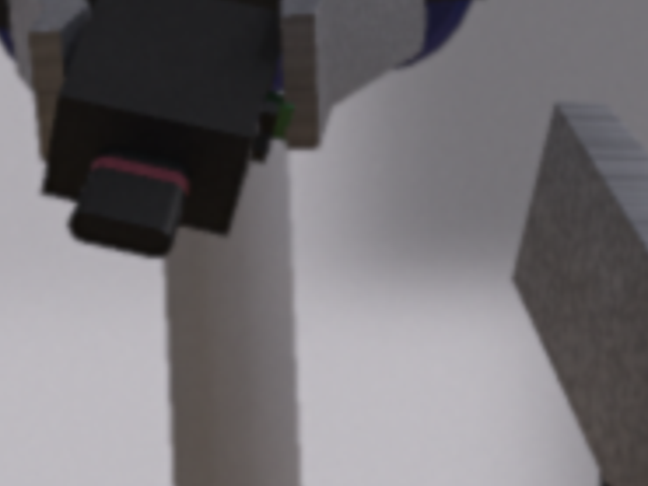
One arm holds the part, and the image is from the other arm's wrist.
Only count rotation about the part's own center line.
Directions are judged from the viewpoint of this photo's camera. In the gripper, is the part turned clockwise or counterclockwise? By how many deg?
Clockwise, 16°
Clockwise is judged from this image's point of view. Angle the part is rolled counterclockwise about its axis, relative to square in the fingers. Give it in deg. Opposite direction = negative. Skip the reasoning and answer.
-16
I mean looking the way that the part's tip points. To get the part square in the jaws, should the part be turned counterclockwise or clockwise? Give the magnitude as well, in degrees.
Clockwise, 16°
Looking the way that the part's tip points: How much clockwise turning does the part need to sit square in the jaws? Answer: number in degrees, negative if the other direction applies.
16
